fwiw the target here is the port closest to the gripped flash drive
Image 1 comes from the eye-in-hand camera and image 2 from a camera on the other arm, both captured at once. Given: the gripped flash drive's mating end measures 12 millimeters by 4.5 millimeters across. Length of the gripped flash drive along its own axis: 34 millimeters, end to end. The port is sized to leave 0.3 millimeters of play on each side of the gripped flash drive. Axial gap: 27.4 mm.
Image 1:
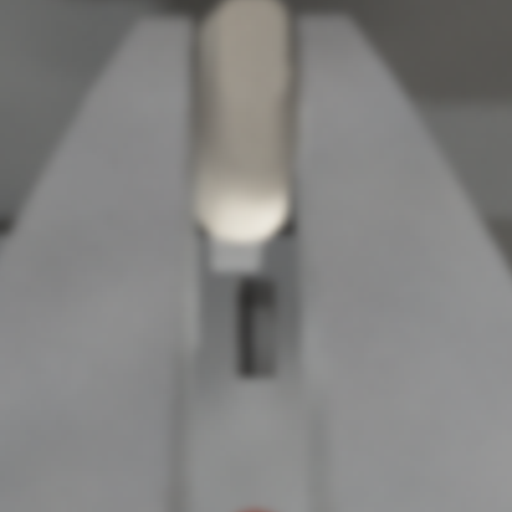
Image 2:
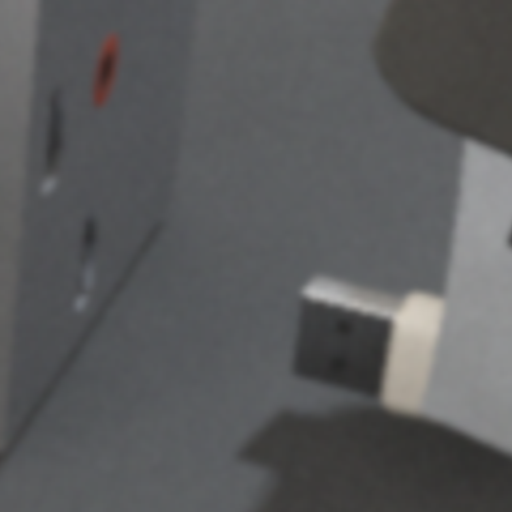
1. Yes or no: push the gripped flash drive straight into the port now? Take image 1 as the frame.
No. Swing the gripped flash drive's tail end 3° to the left, pivoting on its tip. Shift the gripped flash drive 2 mm to the right and 3 mm toward the viewer. Then push it straight in.
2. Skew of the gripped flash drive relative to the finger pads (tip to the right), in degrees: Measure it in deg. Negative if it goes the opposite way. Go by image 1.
-3
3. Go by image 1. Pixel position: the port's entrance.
[255, 326]
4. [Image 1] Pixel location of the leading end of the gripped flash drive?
[234, 214]
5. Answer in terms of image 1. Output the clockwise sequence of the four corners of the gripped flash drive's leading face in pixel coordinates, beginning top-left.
[212, 160], [255, 160], [258, 271], [212, 271]
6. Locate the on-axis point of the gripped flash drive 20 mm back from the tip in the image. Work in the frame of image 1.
[244, 127]
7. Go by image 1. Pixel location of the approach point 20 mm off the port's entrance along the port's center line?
[255, 268]
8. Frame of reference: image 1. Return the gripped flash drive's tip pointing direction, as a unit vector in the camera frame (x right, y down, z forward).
[-0.06, 0.50, 0.87]
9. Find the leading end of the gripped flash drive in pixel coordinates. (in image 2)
[302, 325]
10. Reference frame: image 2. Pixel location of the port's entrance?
[87, 259]
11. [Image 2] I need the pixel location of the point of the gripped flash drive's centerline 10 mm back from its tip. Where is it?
[381, 346]
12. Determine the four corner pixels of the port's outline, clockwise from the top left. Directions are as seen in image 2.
[98, 204], [89, 293], [76, 312], [85, 223]
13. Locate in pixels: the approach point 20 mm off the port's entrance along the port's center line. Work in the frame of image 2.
[243, 297]
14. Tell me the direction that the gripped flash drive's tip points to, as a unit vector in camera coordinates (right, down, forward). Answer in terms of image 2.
[-0.91, -0.31, 0.29]
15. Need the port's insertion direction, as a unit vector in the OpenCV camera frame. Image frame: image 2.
[-0.93, -0.28, 0.25]
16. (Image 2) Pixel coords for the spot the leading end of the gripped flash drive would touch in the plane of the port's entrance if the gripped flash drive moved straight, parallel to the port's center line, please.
[90, 273]
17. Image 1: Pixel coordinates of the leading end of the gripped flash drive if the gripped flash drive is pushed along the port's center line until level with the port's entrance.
[239, 301]
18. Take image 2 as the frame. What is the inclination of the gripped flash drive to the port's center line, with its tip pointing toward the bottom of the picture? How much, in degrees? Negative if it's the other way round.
-1
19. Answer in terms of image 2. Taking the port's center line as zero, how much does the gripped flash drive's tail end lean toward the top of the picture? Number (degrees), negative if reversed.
-1
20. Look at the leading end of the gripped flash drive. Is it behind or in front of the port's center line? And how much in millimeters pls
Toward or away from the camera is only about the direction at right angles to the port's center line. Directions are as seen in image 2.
3 mm behind
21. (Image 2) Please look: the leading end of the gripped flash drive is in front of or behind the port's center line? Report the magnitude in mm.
3 mm behind
